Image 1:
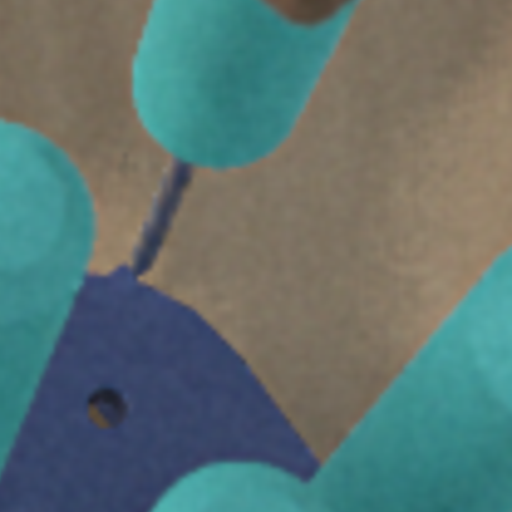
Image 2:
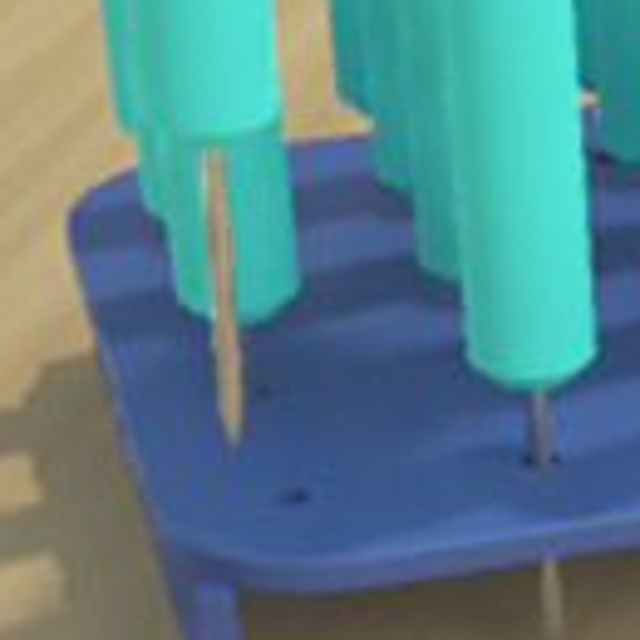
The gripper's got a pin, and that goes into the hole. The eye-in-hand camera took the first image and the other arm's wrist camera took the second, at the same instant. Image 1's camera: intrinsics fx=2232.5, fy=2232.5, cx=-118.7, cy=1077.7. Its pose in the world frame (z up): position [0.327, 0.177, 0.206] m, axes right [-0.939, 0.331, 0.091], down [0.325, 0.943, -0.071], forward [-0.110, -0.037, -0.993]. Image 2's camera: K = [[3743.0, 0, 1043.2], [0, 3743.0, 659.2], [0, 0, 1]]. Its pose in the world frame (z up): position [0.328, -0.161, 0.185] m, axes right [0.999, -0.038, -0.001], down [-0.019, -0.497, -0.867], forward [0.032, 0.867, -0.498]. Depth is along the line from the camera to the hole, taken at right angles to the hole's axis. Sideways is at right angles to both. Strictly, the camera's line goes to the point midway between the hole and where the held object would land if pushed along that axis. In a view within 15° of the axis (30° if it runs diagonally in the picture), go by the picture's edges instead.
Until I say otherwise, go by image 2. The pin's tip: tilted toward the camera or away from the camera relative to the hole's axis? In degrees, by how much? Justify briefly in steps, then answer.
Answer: If it were straight, the pin would be seen about 64° from end-on
It's seen about 64° from end-on
Its top leans 64 - 64 = 0°
Answer: 0°
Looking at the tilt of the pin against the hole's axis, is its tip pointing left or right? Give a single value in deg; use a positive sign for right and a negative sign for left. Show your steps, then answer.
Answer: Tip at [234, 444]
30 mm back along its center line: [208, 103]
If it were straight, that would be at [193, 105]
The difference has a component of 14.4 px right
At about 12.89 px/mm, that's 14.4 / 12.89 = 1.1 mm
Its top leans asin(1.1 / 30) = 2° that way, so its tip points left
Answer: -2
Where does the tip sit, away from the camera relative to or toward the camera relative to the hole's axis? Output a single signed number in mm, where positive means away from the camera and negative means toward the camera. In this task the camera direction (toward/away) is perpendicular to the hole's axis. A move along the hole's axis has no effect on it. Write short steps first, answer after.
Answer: Image 2: tip at [234, 444], hole at [289, 496]
Image 1: tip at [135, 275], hole at [108, 408]
Let g be the gap along the axis, d the offset away from image 2's camera, and s the offset to the right in image 2
s ≈ -4.0 mm
In image 2 it looks 4.7 mm out along the axis: 0.89 g + 0.45 d = 4.7
In image 1 it looks -2.8 mm across the axis (right is positive): 0.84 d - 0.54 s = -2.8
Solving: g = 8.3 mm, d = -5.9 mm
Answer: -5.9
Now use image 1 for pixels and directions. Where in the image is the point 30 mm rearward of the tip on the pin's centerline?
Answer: [220, 78]
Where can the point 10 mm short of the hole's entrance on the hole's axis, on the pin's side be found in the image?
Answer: [134, 358]
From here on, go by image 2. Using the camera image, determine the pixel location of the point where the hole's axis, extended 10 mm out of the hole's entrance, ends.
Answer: [277, 391]
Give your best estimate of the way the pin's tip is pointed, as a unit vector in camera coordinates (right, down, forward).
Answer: [-0.03, 0.87, 0.49]
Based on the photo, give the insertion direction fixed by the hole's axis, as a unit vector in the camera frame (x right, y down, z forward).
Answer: [0.00, 0.87, 0.50]
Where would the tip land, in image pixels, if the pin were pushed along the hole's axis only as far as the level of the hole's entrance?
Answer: [245, 532]
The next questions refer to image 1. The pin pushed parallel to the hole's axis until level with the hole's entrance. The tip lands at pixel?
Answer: [113, 320]
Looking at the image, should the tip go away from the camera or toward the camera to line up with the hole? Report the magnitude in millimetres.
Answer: toward, 6.6 mm
